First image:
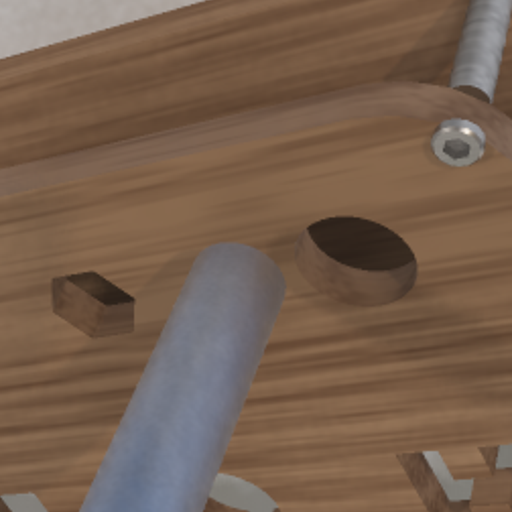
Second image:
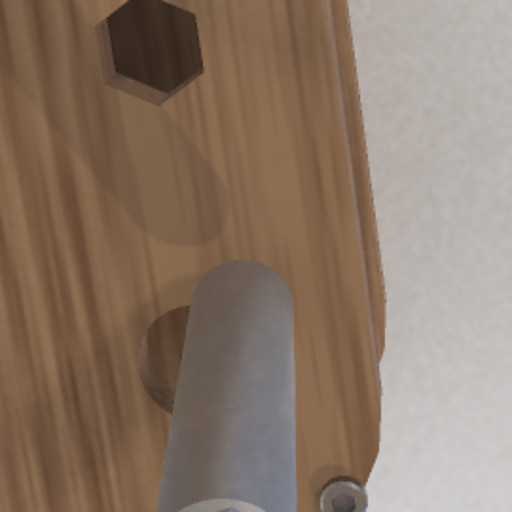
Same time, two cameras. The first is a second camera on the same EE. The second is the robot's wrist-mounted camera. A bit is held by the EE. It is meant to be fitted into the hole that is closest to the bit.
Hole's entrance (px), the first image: x=355, y=262
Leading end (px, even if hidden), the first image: x=241, y=274
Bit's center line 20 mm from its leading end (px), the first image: x=192, y=391
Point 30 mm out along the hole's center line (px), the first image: x=299, y=458
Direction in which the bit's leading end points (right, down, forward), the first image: [0.38, -0.57, 0.73]
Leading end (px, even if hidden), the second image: x=242, y=304
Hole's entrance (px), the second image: x=199, y=363
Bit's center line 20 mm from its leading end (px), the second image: x=236, y=384
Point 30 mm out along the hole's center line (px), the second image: x=154, y=492
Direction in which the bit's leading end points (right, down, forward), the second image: [0.00, -0.22, 0.98]
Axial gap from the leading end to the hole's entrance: 7.7 mm
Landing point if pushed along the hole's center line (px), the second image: x=250, y=279
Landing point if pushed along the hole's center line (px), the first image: x=256, y=230
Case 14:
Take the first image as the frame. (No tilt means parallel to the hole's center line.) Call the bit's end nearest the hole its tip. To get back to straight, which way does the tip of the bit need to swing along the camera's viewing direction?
Toward the camera
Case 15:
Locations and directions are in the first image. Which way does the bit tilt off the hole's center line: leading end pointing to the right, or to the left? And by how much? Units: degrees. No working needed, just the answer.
2° right
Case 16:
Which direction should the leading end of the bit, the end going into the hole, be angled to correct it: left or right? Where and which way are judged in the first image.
left
